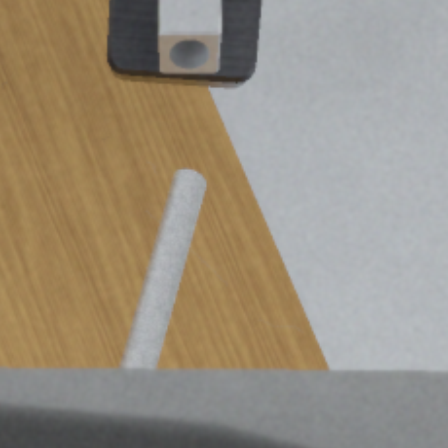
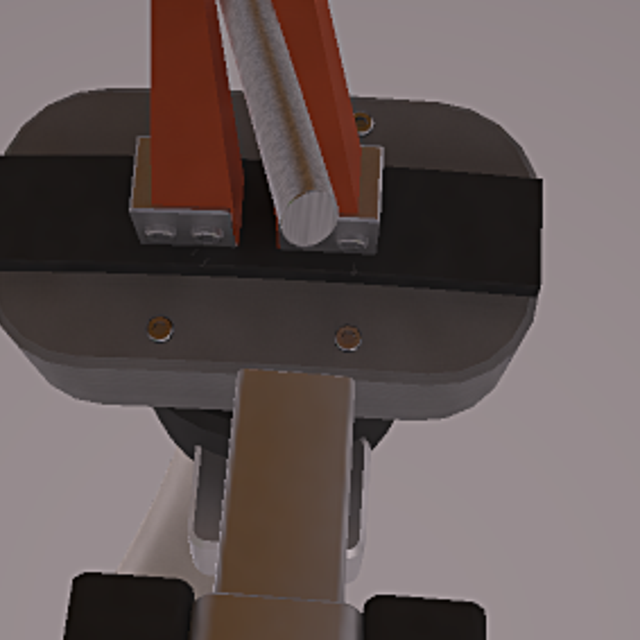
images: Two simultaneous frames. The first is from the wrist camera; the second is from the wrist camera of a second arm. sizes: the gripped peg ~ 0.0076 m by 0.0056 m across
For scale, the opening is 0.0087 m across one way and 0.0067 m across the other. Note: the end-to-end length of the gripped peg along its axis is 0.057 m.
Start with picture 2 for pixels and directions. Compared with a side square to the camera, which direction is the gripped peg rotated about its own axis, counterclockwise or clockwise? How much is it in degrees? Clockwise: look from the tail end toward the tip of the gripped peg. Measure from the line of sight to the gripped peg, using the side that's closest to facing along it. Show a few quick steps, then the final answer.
Across its tip, its midline runs from (281, 221) to (338, 217)
Square to the camera, that would run from (281, 227) to (338, 211)
So it's rolled about 16° counterclockwise
Answer: Counterclockwise, 16°

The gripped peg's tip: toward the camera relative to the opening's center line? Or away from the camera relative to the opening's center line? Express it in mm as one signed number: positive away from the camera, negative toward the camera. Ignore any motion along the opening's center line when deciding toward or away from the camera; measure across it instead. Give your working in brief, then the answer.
Tip at (309, 219), opening at (293, 411)
Gap along the axis ≈ 20.5 mm
Pushed straight in, it lands at (296, 385)
Its miss has a component of 26.6 px toward the camera
Scale that way ≈ 6.96 px/mm
Offset = 26.6 / 6.96 = 3.8 mm
Answer: -3.8

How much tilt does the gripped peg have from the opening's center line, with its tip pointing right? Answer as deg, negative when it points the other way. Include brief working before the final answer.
Tip at (309, 219)
30 mm back along its center line: (256, 38)
If it were straight, that would be at (325, 36)
The difference has a component of 68.8 px left
At about 9.07 px/mm, that's 68.8 / 9.07 = 7.6 mm
Its tail end leans asin(7.6 / 30) = 15° that way, so its tip points right
Answer: 15

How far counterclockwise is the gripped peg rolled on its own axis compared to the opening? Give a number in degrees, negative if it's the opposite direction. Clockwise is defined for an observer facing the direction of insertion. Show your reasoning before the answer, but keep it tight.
Across its tip, its midline runs from (281, 221) to (338, 217)
Matched to the opening, that would run from (281, 222) to (338, 217)
So it's rolled about 2° counterclockwise
Answer: 2

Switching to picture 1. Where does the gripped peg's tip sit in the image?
(190, 179)

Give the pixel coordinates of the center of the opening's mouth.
(189, 54)

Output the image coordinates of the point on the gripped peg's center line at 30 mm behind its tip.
(142, 349)

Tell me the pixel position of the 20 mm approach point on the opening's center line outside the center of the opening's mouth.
(190, 166)

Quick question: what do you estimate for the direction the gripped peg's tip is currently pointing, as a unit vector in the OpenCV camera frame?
[0.26, -0.94, 0.21]

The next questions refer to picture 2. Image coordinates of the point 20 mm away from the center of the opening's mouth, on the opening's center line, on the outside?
(306, 250)

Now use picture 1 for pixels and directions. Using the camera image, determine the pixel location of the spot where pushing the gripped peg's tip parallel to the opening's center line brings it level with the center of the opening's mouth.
(189, 67)
